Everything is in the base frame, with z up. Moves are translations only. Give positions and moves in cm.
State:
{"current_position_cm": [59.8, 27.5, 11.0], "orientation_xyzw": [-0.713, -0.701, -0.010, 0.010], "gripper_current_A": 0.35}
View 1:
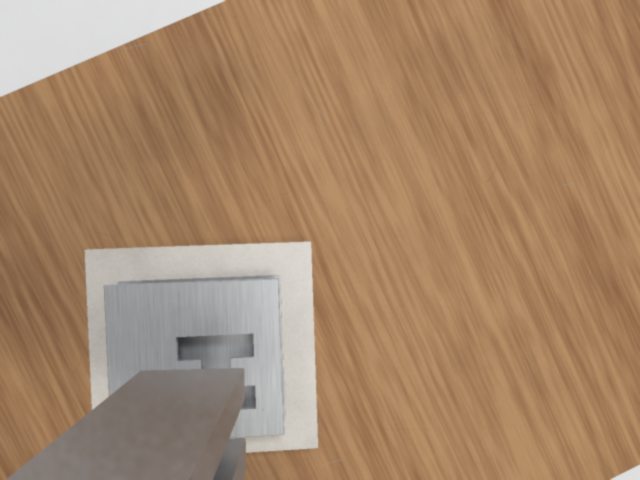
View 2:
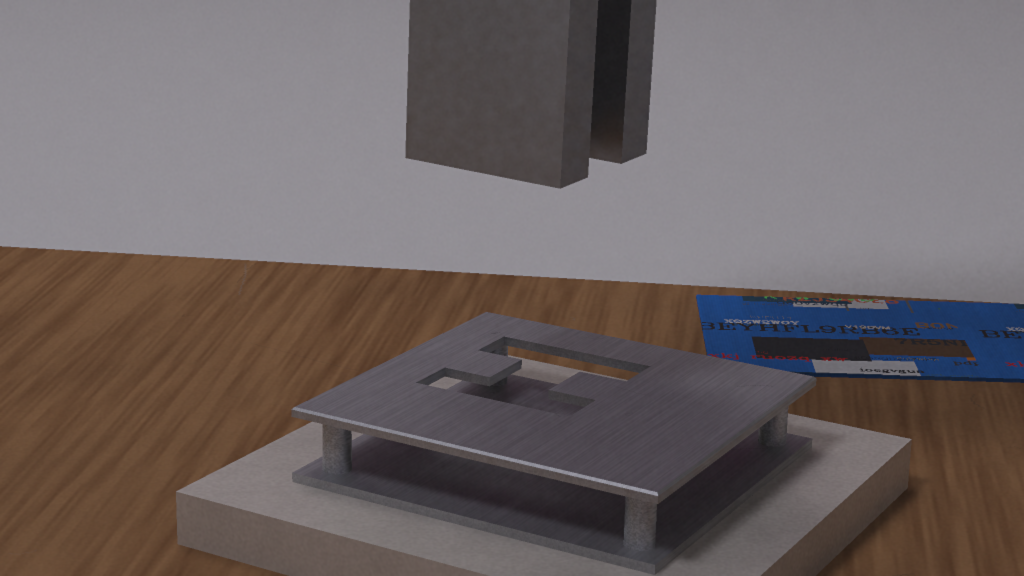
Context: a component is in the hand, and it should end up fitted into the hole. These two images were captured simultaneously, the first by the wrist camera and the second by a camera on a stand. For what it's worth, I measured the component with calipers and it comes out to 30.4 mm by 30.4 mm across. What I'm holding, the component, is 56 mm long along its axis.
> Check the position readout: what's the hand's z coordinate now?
11.0
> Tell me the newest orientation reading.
[-0.713, -0.701, -0.010, 0.010]
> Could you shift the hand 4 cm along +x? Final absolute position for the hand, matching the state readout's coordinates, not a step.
[63.8, 27.5, 11.0]
